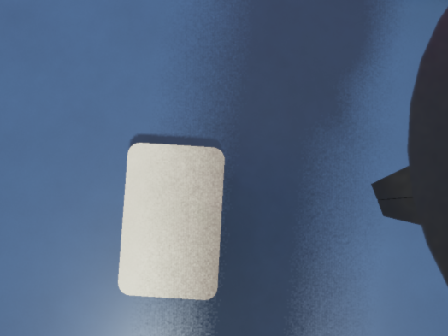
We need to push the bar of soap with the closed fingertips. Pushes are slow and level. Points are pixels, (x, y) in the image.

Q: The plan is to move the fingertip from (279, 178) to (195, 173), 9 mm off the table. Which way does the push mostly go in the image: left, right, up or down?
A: left

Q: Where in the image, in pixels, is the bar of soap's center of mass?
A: (172, 220)

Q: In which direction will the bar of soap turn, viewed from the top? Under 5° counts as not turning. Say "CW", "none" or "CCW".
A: CCW
